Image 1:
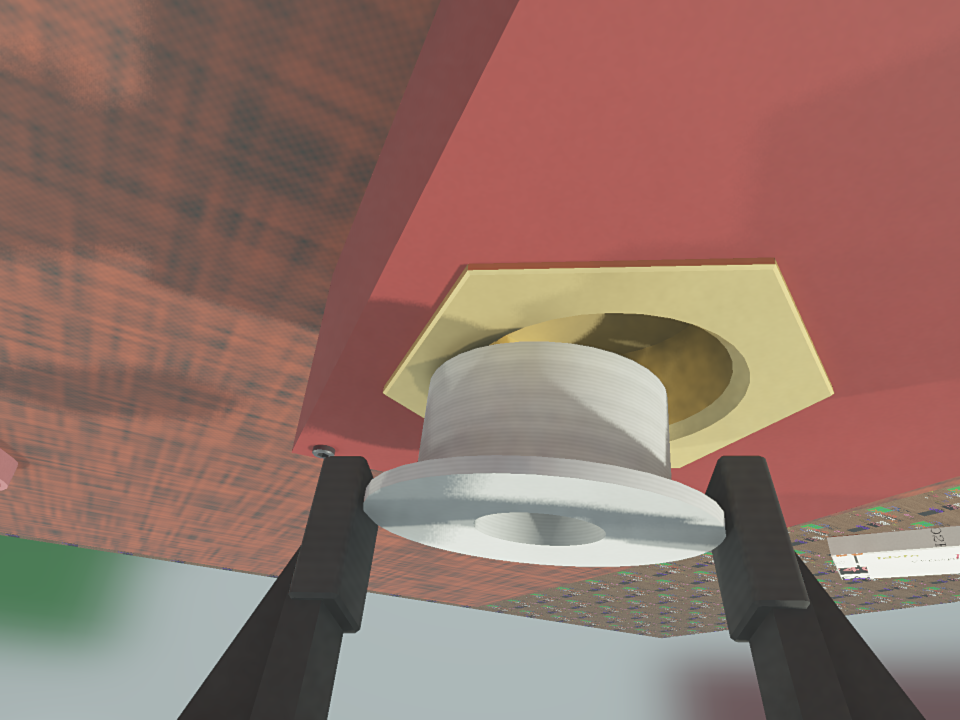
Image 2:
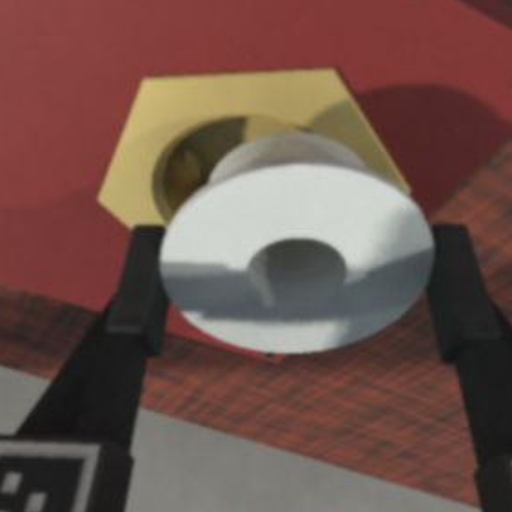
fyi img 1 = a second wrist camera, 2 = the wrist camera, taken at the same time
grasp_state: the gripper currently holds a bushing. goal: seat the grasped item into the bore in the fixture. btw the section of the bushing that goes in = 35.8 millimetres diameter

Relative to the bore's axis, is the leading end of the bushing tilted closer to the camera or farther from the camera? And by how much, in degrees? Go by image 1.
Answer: Closer, 3°
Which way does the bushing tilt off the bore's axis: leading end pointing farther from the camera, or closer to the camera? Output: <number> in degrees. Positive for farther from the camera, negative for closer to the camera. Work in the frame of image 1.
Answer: -3
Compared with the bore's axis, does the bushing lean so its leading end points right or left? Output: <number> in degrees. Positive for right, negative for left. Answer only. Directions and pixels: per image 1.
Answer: 3
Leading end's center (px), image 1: (545, 400)
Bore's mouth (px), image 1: (600, 395)
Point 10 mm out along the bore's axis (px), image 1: (603, 455)
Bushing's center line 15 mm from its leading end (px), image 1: (540, 497)
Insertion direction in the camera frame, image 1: [0.05, -0.85, 0.52]
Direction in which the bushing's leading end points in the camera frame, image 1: [0.09, -0.88, 0.47]
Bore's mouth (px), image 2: (250, 197)
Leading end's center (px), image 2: (289, 202)
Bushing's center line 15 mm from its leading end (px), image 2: (294, 254)
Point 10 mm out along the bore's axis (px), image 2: (247, 231)
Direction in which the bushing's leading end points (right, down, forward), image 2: [-0.01, -0.56, 0.83]
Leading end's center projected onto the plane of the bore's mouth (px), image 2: (288, 198)
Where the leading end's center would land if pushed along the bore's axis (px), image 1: (545, 393)
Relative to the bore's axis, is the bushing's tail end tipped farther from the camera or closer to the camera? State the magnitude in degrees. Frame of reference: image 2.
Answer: Closer, 3°
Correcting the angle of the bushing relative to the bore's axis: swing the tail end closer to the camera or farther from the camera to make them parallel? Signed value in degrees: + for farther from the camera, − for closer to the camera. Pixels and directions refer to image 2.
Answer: 3
